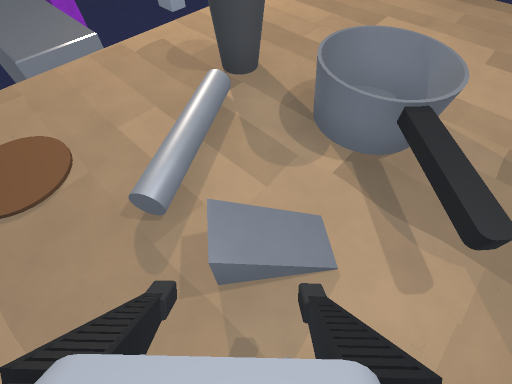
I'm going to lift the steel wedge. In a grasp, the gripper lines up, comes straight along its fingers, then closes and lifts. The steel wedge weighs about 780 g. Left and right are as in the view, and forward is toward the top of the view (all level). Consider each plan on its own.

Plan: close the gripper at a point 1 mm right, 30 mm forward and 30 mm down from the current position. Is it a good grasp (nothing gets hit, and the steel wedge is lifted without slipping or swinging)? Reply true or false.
false

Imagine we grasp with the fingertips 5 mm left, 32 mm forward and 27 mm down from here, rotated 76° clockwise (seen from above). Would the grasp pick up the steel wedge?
No
